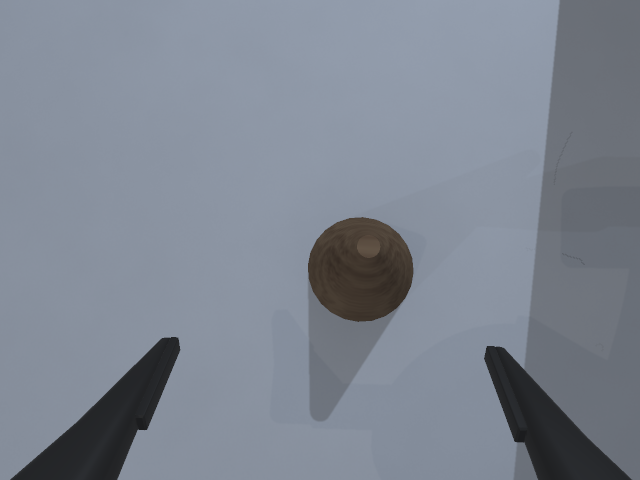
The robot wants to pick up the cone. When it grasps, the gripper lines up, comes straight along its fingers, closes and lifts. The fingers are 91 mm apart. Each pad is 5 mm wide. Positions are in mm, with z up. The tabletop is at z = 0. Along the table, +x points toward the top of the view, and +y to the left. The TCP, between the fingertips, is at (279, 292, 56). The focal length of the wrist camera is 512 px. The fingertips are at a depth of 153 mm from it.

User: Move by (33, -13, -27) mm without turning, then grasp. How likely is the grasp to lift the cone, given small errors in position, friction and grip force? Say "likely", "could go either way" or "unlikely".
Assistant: likely

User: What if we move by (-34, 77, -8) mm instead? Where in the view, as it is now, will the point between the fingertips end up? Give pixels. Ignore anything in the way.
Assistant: (77, 461)

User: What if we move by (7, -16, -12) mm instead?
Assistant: (380, 326)

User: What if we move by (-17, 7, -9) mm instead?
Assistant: (309, 403)

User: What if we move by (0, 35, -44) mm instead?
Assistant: (240, 347)
